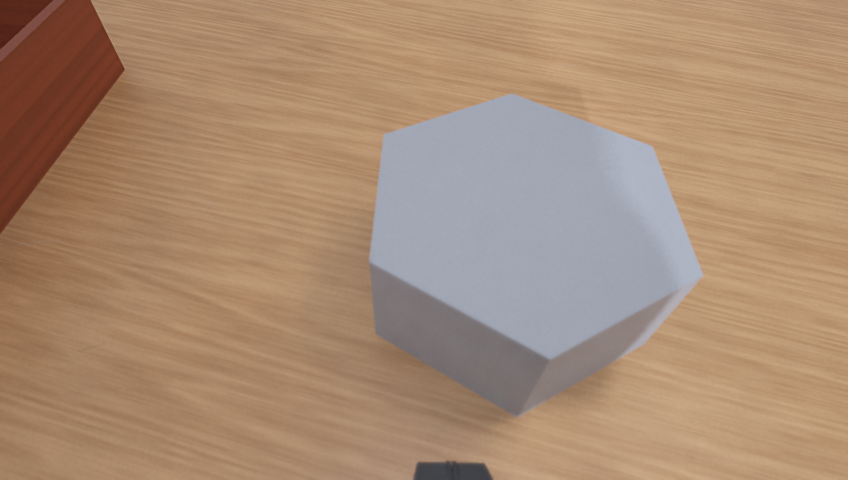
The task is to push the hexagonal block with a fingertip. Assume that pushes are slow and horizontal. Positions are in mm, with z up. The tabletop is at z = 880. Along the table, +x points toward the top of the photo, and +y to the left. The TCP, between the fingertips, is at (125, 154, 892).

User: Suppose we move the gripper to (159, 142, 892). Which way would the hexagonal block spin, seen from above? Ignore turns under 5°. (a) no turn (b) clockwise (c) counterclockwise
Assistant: a
